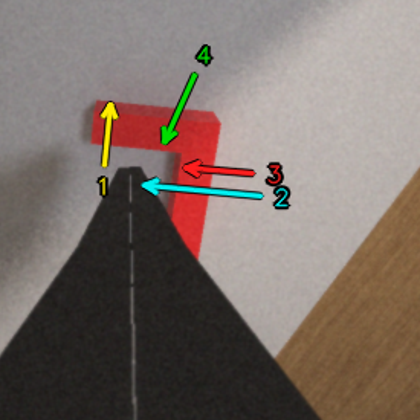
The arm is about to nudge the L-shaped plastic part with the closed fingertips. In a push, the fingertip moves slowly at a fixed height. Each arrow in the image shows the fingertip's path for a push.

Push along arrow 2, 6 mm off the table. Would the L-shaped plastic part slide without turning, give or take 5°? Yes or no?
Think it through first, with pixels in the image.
The push goes from (260, 196) to (144, 185).
In the image, it goes mostly left.
The center of mass is at (171, 164). Projected to the push's height, it's at (170, 160).
The push's line passes below the center of mass.
Pushing left, below the center of mass, turns it clockwise.
Answer: No
